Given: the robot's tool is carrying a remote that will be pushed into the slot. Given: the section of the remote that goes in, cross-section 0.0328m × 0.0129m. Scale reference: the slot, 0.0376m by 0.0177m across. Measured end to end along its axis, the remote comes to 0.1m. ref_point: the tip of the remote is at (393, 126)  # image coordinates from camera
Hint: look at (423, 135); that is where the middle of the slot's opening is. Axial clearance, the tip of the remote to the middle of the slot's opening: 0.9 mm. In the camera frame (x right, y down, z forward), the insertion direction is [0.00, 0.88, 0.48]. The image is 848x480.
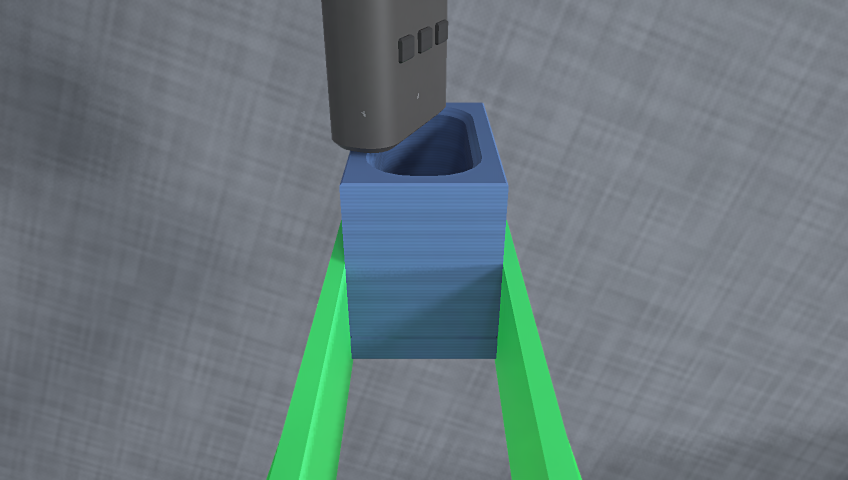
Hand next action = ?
Roll the remote 23° counterclockwise, as seen from its rear end. Shift the remote 6.0 mm right and 2.9 mm towards the camera. Then push it straight in.
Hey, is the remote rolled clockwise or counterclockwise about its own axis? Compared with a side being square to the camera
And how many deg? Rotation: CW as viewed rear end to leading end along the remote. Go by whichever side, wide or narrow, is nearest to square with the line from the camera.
Clockwise, 26°
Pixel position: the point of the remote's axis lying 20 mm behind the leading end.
(390, 20)
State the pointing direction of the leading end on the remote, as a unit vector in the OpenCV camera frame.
[0.00, 0.88, 0.48]
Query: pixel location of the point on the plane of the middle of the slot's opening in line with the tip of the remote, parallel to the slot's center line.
(393, 131)
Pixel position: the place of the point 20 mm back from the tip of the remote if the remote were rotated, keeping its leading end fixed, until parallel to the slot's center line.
(390, 20)
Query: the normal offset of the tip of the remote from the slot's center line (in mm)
6.7 mm
